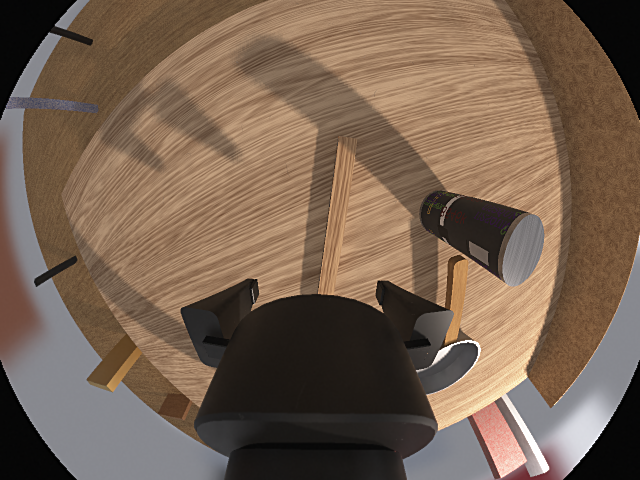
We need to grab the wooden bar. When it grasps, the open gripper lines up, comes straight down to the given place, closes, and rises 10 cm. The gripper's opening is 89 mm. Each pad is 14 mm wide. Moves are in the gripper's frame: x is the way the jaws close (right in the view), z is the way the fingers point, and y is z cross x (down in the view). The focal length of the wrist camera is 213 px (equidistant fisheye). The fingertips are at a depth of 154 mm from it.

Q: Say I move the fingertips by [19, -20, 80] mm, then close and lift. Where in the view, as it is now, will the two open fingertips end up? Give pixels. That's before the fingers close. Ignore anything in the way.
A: [294, 232] and [376, 233]

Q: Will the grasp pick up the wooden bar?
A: Yes

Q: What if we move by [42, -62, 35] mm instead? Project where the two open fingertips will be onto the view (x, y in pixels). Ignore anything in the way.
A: [315, 197] and [418, 201]

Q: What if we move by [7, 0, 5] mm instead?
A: [268, 283] and [383, 284]

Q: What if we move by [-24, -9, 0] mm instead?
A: [227, 274] and [345, 277]

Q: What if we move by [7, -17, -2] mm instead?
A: [264, 267] and [388, 269]
